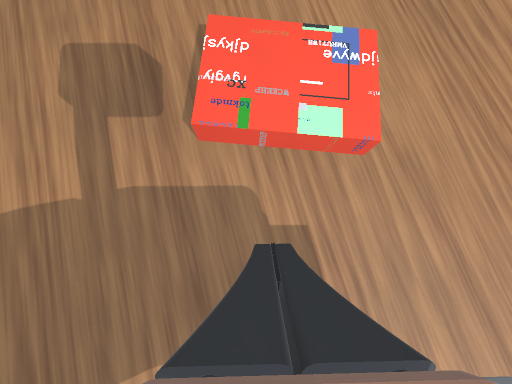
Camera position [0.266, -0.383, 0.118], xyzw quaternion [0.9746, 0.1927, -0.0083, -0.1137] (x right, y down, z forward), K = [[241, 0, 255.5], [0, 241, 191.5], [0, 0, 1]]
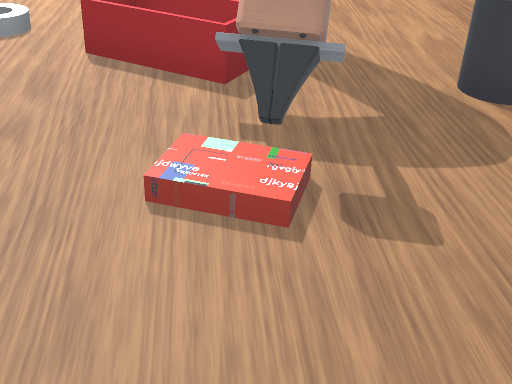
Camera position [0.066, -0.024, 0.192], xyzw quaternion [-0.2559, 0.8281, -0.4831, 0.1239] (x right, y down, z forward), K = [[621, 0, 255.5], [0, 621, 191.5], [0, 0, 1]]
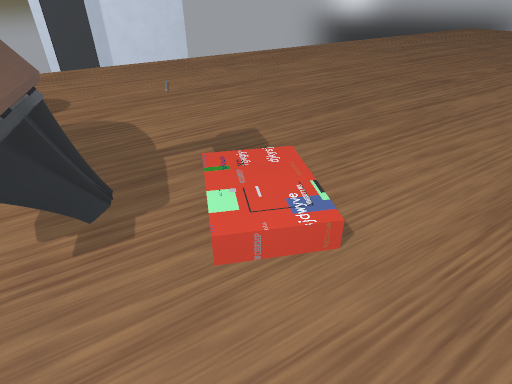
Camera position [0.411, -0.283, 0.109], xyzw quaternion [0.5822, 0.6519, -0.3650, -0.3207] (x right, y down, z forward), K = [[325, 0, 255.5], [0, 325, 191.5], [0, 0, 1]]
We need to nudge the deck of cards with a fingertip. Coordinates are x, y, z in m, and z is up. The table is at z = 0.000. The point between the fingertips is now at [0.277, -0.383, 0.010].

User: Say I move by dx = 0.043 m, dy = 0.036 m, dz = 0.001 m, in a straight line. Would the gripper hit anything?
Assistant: No
